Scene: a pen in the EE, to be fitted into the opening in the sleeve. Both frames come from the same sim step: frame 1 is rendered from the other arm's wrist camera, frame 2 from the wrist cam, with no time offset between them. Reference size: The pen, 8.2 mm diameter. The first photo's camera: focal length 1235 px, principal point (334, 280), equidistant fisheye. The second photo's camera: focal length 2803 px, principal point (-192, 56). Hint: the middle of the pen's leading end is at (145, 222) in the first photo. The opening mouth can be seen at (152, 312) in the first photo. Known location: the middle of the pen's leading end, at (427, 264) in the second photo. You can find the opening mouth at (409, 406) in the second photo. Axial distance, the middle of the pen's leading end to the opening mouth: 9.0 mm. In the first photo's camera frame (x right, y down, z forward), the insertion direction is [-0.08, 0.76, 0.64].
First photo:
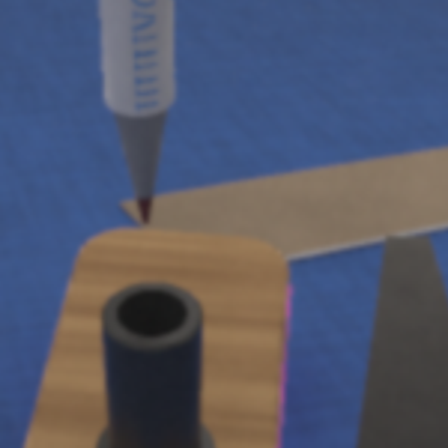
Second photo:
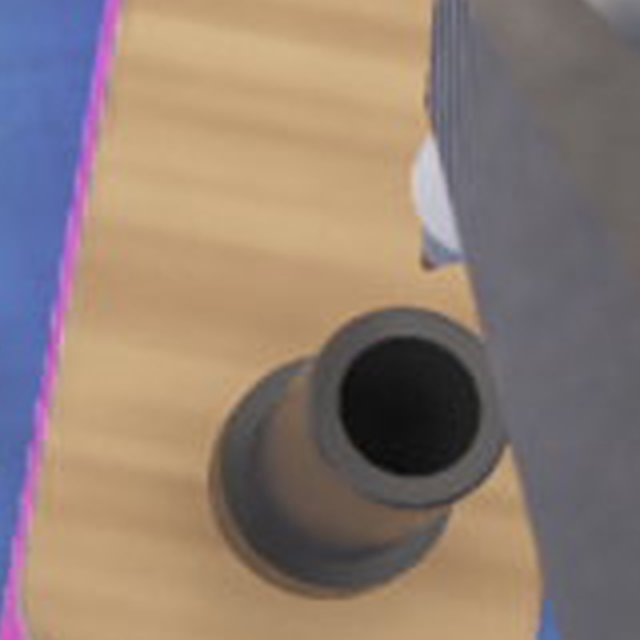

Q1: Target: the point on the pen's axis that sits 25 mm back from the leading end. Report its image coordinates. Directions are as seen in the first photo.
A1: (138, 50)
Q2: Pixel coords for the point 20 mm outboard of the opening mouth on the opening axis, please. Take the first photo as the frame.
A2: (150, 184)
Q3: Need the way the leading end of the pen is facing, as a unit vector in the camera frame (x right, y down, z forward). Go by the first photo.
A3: [-0.05, 0.76, 0.64]
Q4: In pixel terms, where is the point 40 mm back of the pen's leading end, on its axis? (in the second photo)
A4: (575, 72)
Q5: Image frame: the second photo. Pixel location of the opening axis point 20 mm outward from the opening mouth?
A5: (479, 343)
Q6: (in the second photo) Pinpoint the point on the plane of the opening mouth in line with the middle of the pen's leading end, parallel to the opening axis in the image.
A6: (398, 296)
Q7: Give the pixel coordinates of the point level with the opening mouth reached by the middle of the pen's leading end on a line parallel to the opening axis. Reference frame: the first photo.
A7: (146, 277)
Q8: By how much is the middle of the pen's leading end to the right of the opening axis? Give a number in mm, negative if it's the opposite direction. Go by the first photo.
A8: -0.6
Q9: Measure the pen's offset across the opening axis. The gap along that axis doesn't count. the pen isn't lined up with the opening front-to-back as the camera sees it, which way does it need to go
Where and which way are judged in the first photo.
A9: forward, toward the camera
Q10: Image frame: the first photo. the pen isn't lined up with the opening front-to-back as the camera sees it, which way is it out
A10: back, away from the camera
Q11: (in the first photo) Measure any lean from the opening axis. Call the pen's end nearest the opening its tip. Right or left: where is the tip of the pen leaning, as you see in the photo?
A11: right
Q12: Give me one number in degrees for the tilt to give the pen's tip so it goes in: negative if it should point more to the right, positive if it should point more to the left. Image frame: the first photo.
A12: +2°
